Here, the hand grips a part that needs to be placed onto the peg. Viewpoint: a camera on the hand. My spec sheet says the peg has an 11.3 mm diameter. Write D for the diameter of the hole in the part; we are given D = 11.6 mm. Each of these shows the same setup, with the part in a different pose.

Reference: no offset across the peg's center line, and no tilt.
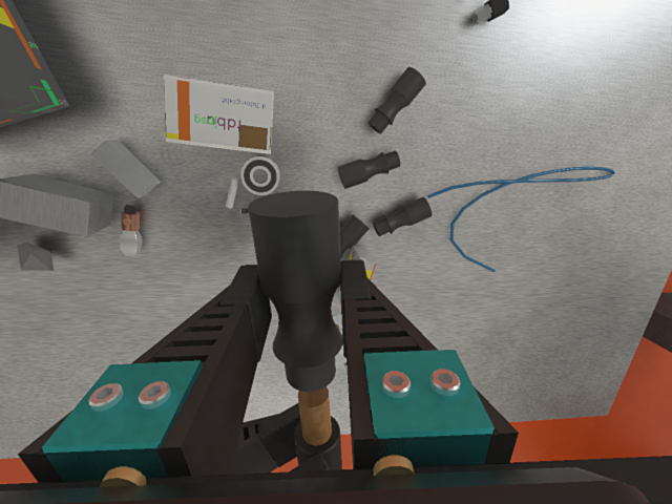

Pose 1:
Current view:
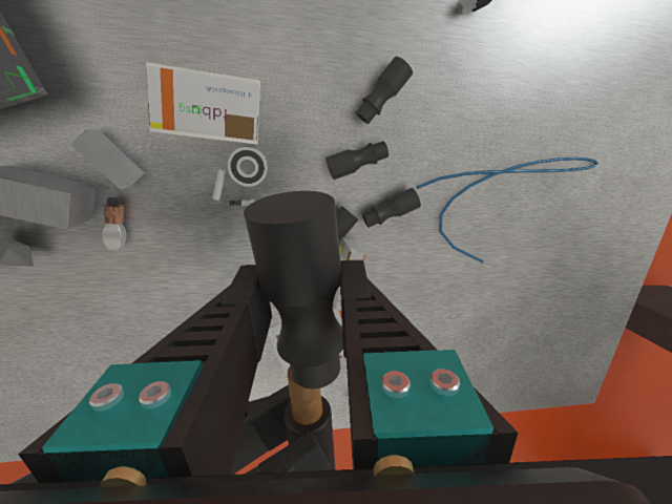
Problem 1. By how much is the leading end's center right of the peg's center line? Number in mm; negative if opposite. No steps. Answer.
+4.8

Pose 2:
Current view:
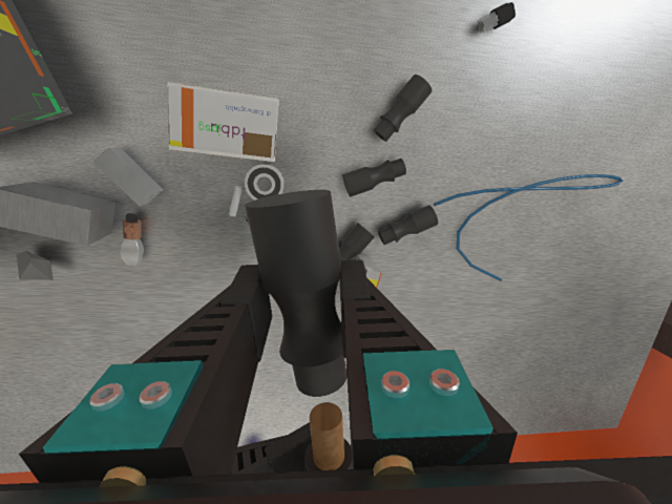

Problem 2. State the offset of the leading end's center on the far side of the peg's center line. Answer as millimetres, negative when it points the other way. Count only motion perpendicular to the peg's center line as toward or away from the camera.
+4.5

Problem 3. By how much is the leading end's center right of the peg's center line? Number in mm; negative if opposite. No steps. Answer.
-0.3

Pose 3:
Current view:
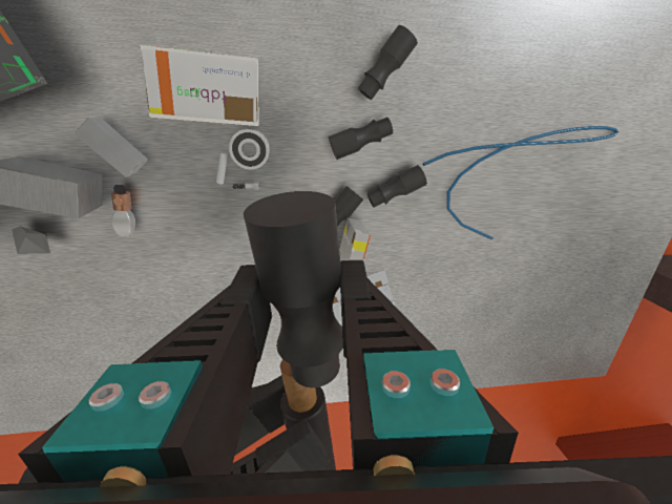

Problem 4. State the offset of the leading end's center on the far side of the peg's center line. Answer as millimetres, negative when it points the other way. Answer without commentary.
-5.3

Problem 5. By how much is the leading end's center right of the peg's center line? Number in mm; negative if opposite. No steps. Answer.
+7.0

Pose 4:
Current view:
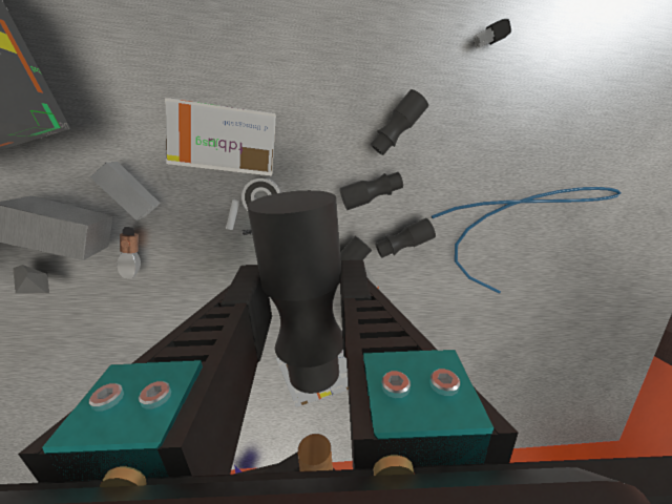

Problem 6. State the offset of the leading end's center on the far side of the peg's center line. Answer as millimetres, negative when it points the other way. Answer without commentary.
+12.4

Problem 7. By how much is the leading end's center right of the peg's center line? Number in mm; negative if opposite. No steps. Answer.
+2.4

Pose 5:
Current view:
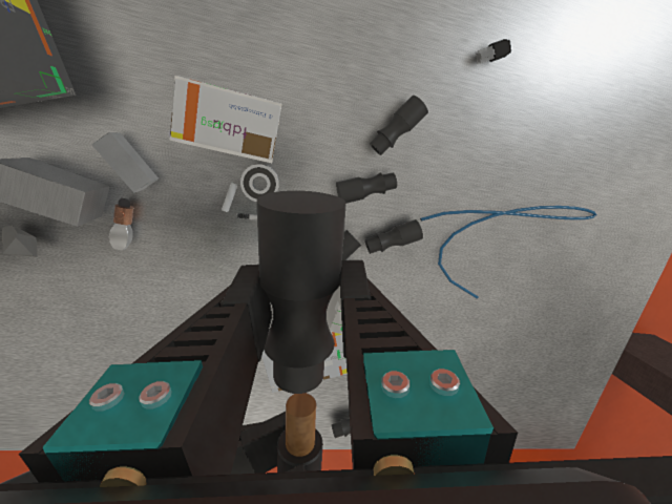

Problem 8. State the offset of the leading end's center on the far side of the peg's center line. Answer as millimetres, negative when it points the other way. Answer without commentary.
-1.5

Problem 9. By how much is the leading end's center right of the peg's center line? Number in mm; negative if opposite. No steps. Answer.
-1.1

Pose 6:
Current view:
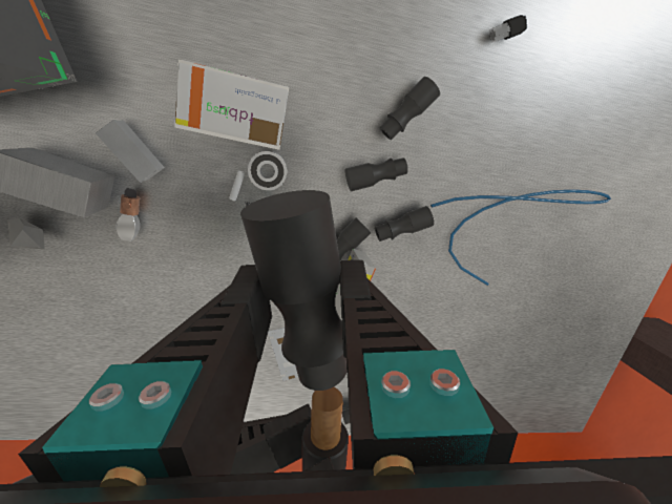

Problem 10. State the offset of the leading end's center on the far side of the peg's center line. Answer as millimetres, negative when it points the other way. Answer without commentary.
+1.7

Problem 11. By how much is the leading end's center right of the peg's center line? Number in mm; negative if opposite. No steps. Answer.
-2.0

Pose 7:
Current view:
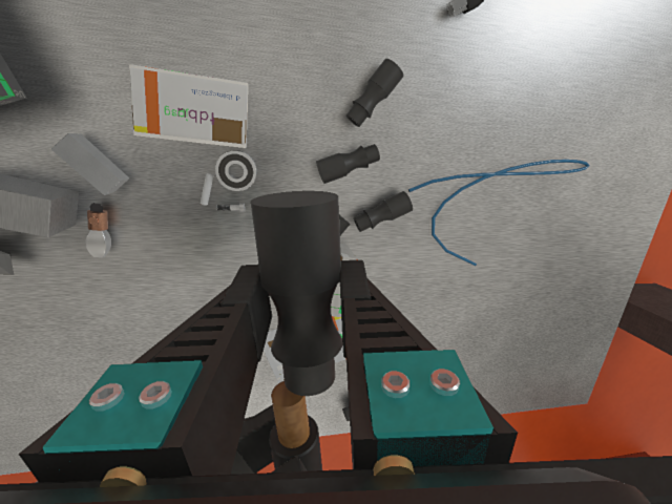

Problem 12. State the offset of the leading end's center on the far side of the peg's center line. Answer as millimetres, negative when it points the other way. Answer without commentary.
+1.5

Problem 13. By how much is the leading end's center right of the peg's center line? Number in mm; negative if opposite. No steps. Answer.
+8.0
